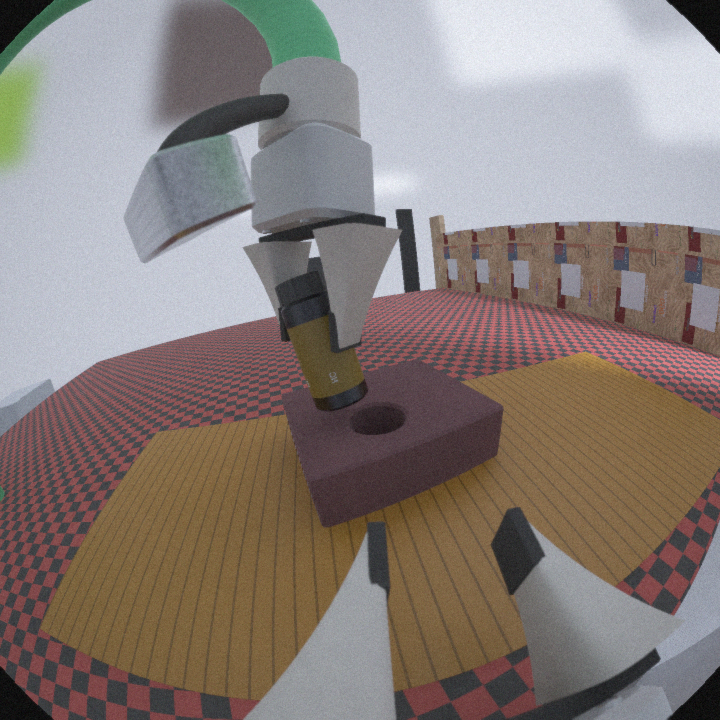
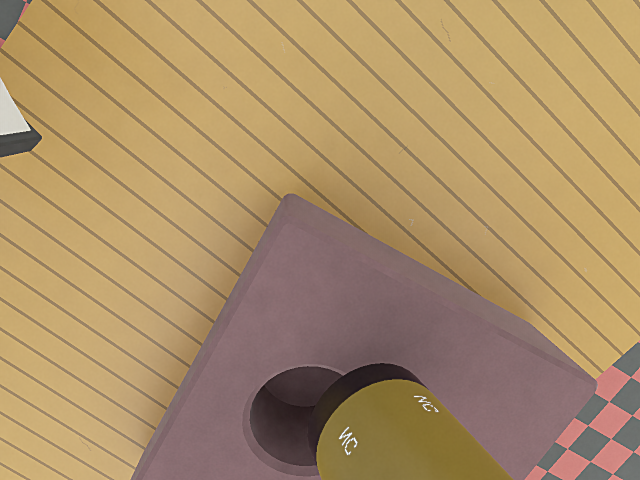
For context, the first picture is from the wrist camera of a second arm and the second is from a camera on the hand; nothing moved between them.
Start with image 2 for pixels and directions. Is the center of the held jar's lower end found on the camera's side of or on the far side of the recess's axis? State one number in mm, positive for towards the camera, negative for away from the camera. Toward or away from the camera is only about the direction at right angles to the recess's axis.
+10.0
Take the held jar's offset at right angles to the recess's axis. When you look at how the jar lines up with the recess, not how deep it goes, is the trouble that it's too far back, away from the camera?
No
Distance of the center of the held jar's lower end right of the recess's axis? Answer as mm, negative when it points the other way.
+16.3
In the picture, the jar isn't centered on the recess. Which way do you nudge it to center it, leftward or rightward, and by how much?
Leftward, 16.3 mm
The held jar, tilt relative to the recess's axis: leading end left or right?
Left
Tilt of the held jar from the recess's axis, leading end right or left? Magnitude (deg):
14° left
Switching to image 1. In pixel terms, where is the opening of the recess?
[377, 416]
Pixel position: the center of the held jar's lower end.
[343, 400]
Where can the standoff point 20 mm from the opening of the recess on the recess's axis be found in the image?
[373, 388]
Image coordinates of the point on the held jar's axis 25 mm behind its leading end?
[329, 362]
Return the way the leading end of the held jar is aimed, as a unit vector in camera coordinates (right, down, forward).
[0.32, 0.93, 0.18]
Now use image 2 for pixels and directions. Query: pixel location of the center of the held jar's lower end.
[366, 417]
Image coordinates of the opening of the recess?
[308, 422]
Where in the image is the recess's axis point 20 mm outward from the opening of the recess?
[310, 475]
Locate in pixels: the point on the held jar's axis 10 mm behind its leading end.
[383, 442]
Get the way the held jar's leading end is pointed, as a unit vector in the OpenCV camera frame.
[-0.30, -0.24, 0.92]
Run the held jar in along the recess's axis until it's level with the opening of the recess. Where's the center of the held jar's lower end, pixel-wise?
[359, 386]
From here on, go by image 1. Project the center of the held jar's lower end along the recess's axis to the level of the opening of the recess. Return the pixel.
[346, 419]
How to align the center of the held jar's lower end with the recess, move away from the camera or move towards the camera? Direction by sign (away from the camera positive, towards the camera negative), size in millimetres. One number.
-1.8
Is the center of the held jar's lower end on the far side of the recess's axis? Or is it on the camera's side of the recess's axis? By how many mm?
1.8 mm to the far side
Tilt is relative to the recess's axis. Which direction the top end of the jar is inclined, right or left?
It is inclined to the left.
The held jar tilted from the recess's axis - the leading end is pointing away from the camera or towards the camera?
Towards
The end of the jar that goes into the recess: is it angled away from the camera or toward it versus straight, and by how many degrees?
Toward the camera, 10°
